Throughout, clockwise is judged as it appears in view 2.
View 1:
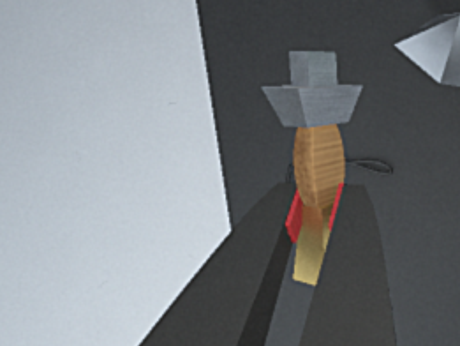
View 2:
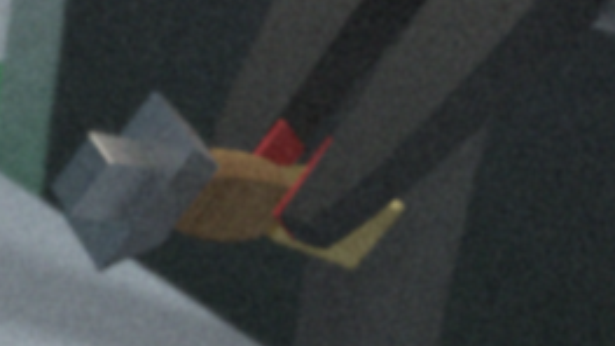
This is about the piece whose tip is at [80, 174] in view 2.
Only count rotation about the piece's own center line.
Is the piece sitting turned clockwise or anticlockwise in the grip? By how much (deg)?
27° clockwise
